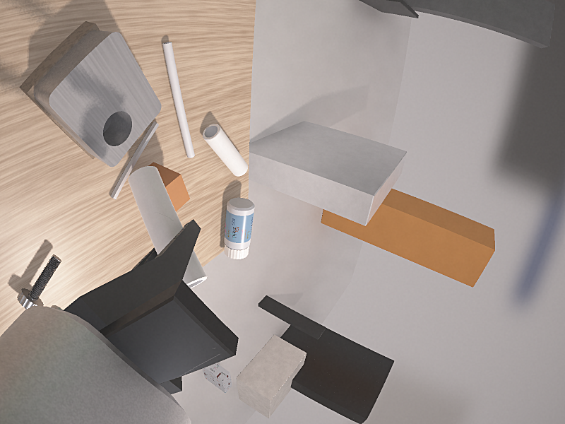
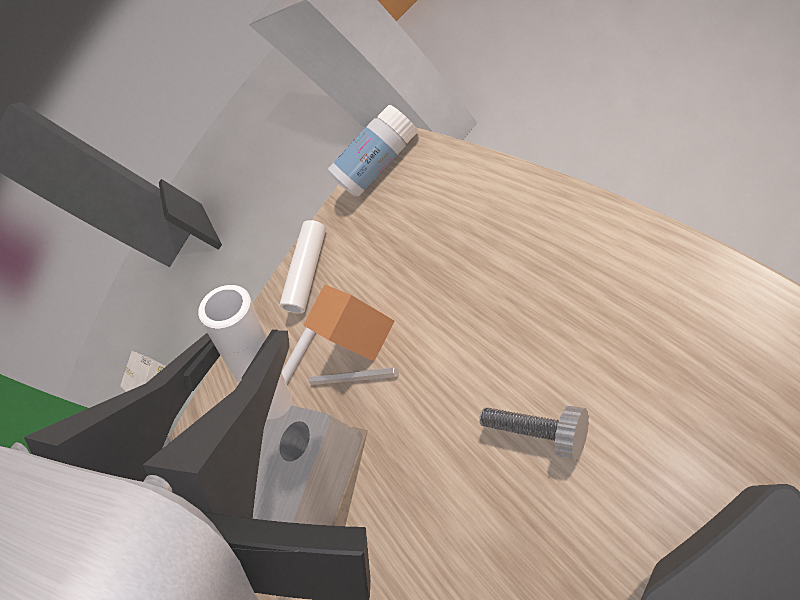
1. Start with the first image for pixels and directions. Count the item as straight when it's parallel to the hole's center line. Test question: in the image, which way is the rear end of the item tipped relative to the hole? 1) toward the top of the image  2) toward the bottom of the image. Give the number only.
2
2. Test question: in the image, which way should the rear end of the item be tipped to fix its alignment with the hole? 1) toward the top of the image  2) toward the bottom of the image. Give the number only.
1
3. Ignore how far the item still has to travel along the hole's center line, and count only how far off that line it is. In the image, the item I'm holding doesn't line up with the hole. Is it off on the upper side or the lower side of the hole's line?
lower
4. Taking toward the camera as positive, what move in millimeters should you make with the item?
7 mm
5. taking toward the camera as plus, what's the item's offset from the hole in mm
-7 mm
